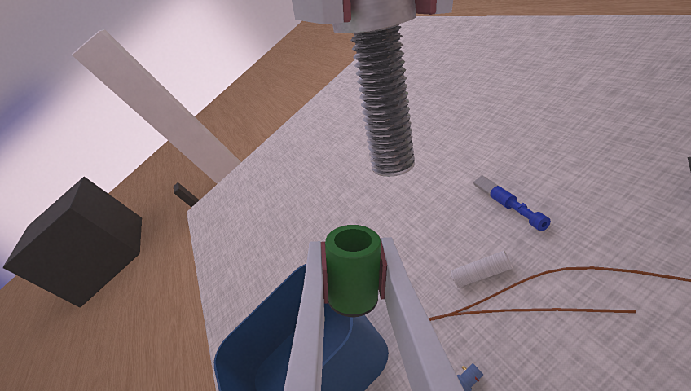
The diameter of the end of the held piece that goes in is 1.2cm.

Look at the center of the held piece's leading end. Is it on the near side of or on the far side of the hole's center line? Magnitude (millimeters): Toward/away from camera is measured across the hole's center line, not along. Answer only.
Near side, 14 mm
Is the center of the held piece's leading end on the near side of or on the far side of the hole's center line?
Near side
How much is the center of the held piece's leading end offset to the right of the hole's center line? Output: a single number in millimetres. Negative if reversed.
12
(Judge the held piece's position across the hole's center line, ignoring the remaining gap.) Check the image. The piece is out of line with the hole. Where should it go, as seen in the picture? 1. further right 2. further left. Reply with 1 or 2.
2
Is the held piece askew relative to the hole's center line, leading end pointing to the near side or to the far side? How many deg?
Near side, 1°
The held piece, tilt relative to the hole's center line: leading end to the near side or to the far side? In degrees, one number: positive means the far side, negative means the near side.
-1
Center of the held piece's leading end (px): (393, 167)
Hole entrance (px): (353, 239)
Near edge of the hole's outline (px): (351, 251)
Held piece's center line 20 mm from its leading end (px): (383, 93)
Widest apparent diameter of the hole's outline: 38 px
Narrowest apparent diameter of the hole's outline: 23 px
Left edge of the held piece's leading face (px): (372, 169)
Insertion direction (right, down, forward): [0.00, 0.86, 0.51]
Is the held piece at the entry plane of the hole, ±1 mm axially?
No
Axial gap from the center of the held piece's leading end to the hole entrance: 36 mm
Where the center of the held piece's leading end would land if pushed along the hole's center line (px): (387, 268)
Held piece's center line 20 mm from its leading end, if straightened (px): (397, 93)
